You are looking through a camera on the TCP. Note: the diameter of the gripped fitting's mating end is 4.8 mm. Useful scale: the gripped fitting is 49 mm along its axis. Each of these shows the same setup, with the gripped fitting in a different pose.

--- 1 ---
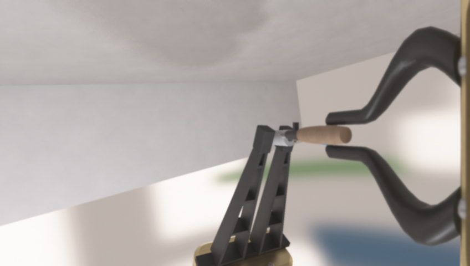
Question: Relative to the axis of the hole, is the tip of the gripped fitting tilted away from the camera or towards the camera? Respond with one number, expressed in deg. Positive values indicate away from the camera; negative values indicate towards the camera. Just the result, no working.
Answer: +5

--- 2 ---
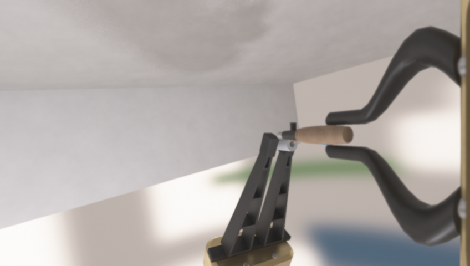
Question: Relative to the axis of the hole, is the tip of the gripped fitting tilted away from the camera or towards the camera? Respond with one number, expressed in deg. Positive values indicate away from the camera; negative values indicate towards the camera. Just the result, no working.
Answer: 0

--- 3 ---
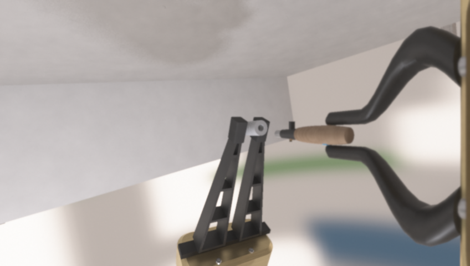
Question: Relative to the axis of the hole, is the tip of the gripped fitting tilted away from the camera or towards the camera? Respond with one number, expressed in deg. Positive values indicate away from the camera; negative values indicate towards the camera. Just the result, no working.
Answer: -3

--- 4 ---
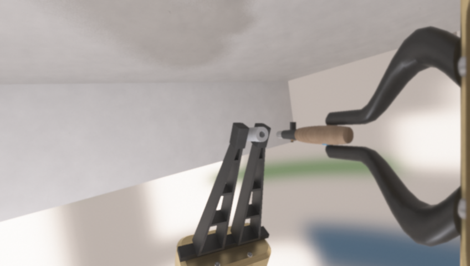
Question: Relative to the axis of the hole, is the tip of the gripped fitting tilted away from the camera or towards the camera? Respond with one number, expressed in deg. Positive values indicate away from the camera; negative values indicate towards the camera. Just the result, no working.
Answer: 0

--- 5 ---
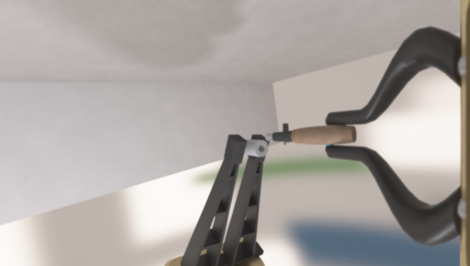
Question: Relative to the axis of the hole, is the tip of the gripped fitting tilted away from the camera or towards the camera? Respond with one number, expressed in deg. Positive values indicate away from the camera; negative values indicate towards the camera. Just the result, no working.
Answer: -13

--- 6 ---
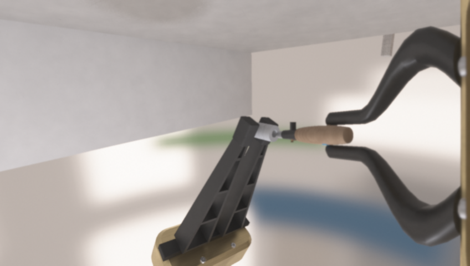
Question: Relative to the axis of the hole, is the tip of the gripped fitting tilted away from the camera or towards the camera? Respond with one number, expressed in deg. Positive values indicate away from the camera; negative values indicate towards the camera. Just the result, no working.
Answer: +15

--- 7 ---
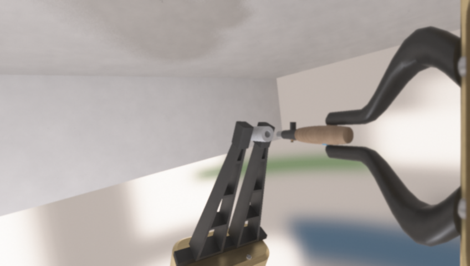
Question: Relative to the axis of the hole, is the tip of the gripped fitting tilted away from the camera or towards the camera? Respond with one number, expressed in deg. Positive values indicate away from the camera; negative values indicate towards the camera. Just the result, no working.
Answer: +4

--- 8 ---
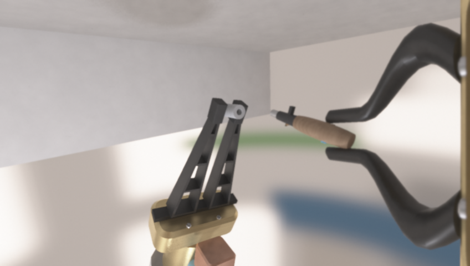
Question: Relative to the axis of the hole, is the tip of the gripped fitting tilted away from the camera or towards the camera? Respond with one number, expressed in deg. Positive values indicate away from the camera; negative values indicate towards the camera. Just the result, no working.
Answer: -8
